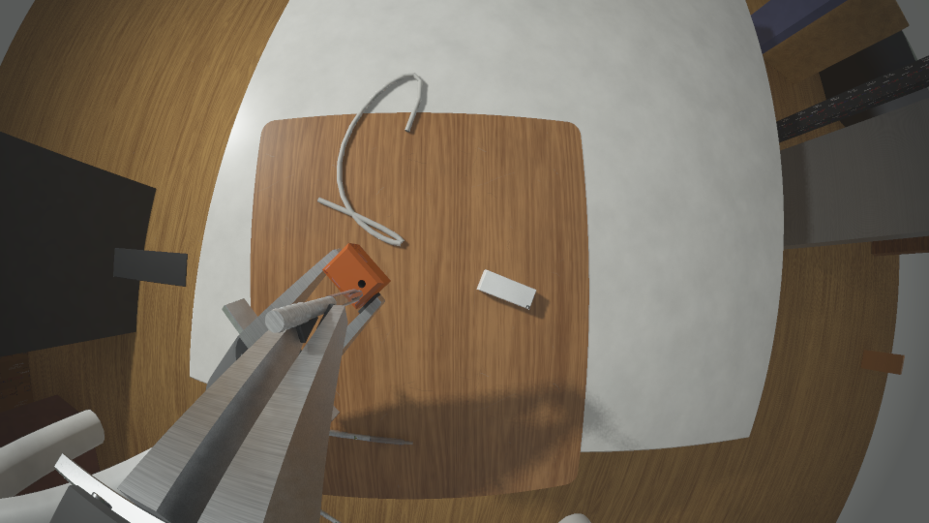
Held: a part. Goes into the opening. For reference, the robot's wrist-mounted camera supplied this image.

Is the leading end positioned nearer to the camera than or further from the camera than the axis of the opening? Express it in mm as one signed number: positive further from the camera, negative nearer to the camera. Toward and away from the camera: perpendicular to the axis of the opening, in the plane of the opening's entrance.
+1.5
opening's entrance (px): (361, 283)
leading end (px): (359, 293)
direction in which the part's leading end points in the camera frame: [-0.01, 0.00, 1.00]
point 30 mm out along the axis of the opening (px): (343, 287)
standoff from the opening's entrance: 3.7 mm
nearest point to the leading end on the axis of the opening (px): (359, 284)
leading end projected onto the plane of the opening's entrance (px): (361, 293)
